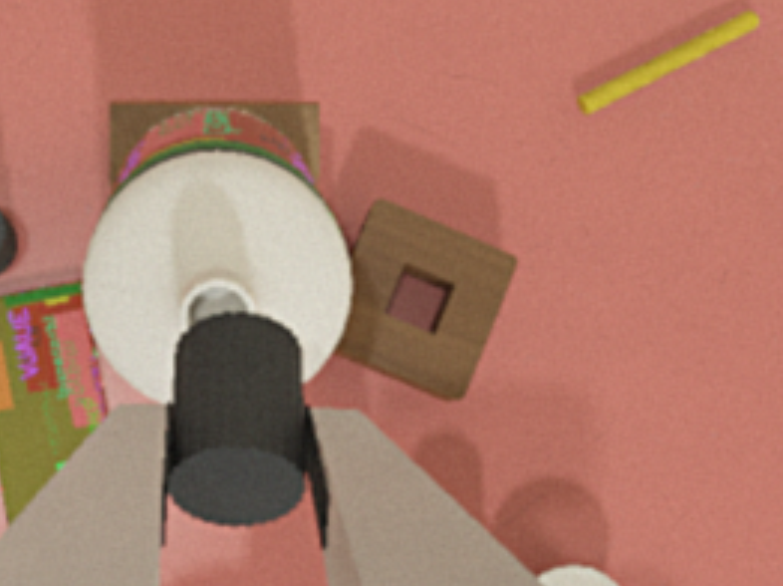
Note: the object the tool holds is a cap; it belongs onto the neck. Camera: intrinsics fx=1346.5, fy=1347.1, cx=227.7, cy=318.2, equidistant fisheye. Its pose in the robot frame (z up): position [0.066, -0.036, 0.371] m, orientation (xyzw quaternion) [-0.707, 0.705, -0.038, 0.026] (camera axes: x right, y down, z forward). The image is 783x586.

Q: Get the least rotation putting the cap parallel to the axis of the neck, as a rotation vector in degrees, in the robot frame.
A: [2, 33, 1]

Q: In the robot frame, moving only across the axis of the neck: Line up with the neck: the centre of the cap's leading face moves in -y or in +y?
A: +y

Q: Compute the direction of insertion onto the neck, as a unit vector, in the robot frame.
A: [0.34, 0.00, -0.94]

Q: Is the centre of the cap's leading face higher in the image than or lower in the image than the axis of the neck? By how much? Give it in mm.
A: 0.5 mm higher

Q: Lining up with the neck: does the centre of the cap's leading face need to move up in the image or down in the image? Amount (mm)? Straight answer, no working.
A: 0.5 mm down

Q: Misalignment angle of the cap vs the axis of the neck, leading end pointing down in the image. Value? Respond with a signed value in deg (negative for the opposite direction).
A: -32.5

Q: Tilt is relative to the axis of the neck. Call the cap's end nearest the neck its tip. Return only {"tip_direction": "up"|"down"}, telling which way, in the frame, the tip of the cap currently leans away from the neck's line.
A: {"tip_direction": "up"}

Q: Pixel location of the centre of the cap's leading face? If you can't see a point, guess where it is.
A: [238, 354]

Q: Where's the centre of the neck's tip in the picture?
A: [218, 317]

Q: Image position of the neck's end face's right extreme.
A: [256, 317]

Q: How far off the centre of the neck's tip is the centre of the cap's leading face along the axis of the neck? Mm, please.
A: Hard to tell from nearly end-on: probably 18 to 42 mm. A look from the side would settle it.

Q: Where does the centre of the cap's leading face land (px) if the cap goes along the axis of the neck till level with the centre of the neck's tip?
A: [235, 314]

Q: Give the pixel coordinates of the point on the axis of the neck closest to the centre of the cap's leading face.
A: [219, 357]
